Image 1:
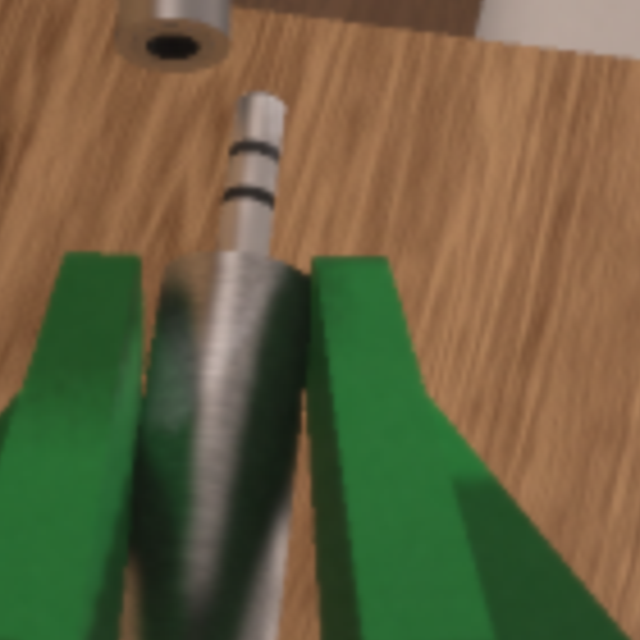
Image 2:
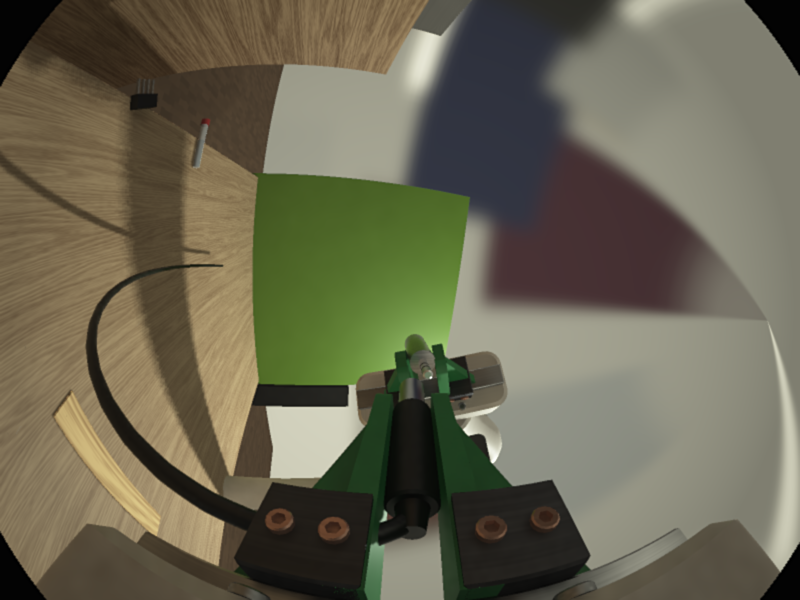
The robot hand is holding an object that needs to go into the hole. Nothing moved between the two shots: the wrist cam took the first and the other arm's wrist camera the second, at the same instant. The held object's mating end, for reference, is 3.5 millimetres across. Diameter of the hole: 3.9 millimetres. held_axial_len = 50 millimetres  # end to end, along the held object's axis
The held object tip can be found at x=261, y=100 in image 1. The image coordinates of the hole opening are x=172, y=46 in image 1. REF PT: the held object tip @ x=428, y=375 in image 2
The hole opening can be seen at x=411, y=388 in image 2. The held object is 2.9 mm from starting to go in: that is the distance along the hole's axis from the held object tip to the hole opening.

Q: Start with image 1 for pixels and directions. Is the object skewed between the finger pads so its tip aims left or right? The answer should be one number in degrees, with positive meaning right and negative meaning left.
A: 6
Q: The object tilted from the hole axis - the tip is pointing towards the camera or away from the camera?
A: away
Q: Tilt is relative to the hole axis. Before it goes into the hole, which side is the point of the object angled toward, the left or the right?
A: It's angled toward the right.
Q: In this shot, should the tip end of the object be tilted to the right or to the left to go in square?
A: It should be tilted to the left.
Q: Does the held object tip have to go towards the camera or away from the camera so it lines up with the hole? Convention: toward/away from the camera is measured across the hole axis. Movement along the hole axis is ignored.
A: towards
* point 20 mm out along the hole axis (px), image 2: x=411, y=364
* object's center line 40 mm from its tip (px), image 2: x=415, y=345
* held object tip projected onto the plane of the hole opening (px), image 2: x=428, y=378
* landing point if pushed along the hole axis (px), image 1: x=260, y=64
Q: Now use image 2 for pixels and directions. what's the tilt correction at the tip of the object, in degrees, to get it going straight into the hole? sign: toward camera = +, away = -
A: -5°
